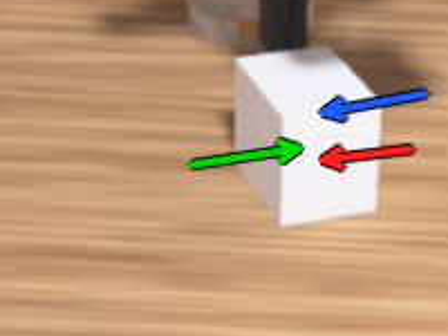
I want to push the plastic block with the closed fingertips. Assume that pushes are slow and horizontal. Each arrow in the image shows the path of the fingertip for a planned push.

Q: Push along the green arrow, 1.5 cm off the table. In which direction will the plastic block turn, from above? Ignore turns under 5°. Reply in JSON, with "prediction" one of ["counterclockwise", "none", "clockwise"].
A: {"prediction": "none"}
